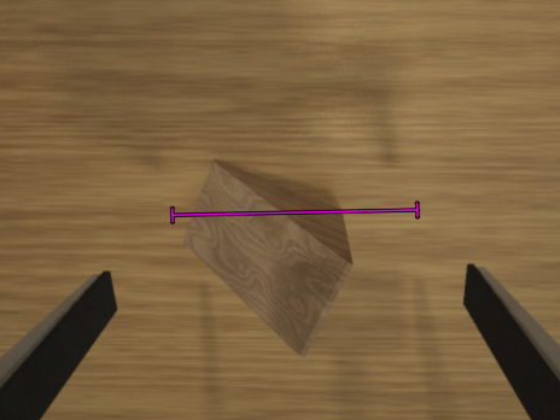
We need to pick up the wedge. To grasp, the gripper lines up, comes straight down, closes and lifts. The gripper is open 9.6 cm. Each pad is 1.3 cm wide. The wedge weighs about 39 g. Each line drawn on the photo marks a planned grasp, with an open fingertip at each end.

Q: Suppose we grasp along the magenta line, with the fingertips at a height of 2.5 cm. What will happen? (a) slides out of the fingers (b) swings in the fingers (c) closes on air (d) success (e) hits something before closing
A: a
